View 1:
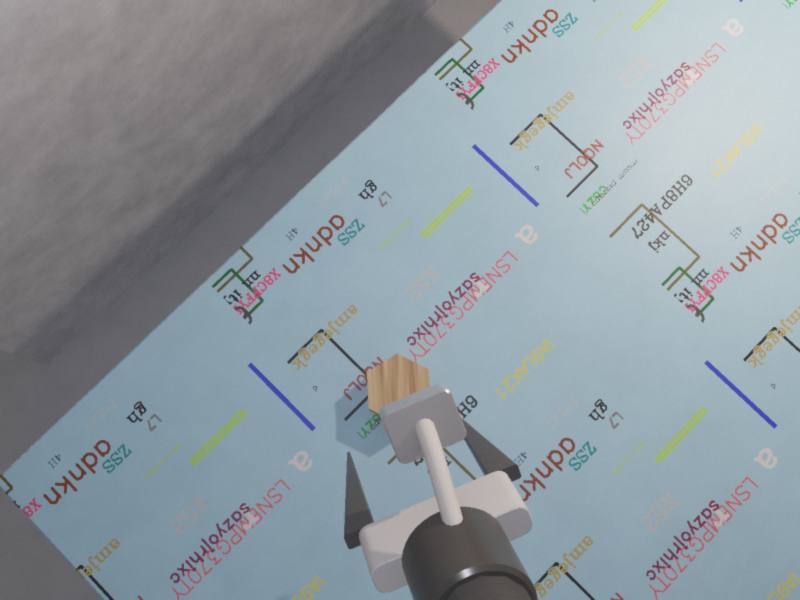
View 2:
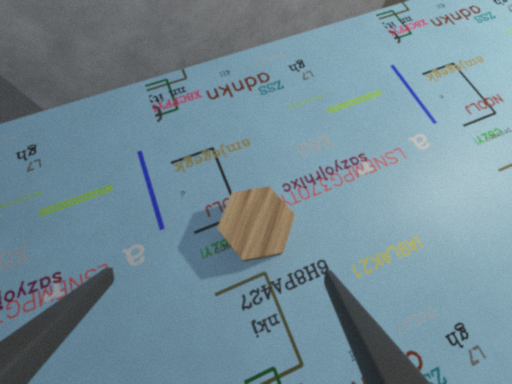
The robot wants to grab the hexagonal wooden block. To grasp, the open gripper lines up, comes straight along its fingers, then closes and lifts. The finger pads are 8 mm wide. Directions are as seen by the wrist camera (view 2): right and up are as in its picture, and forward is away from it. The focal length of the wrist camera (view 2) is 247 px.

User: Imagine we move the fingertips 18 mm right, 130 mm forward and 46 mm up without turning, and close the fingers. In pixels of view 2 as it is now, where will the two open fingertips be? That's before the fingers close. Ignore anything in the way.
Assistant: (211, 180) and (305, 182)

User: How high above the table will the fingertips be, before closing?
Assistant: 17 mm

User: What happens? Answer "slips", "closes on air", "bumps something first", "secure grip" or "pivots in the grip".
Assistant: slips

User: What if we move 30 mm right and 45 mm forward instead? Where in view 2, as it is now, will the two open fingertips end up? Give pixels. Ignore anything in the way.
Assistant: (205, 249) and (353, 251)

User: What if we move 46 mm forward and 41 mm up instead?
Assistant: (157, 182) and (303, 184)
